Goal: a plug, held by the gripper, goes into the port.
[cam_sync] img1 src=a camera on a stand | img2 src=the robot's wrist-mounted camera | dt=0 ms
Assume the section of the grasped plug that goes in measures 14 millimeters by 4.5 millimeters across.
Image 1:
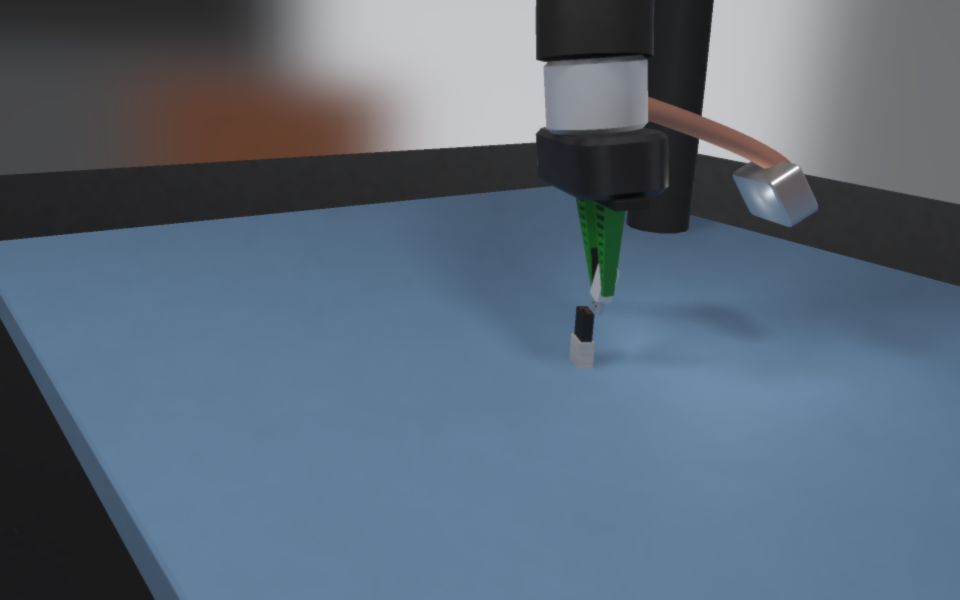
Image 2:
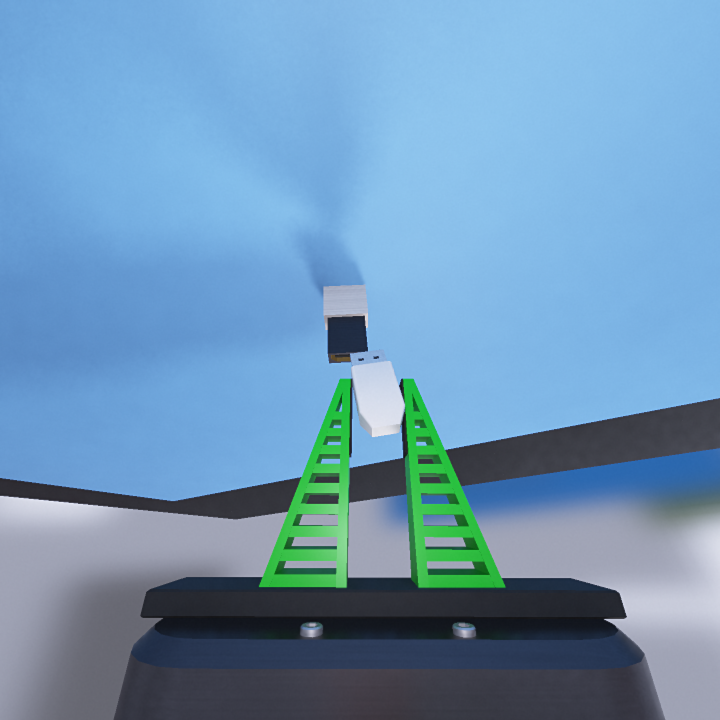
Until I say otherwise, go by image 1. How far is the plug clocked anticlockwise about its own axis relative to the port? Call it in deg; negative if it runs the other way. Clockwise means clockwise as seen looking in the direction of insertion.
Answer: 0
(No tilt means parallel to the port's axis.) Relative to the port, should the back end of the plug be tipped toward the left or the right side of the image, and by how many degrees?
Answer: Toward the left side, 11 degrees
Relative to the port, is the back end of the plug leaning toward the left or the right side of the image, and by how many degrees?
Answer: Toward the right side, 11 degrees
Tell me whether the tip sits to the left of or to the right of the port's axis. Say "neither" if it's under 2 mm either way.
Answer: Right
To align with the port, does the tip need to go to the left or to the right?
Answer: Left
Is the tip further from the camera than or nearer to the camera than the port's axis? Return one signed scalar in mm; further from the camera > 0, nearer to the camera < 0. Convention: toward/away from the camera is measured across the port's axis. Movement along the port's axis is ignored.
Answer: -5.8
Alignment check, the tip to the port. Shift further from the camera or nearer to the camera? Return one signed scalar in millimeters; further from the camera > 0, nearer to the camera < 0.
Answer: 5.8
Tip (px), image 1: [595, 310]
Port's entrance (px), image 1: [585, 310]
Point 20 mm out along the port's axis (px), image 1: [587, 281]
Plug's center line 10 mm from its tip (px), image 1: [600, 297]
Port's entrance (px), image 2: [348, 357]
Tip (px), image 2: [366, 354]
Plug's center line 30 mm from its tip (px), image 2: [382, 415]
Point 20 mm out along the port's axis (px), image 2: [350, 399]
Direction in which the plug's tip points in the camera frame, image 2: [-0.17, -0.73, 0.67]
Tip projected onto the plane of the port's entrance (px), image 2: [366, 350]
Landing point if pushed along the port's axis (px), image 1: [595, 313]
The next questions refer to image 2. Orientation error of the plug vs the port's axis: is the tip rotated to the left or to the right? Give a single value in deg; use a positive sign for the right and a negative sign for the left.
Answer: -6
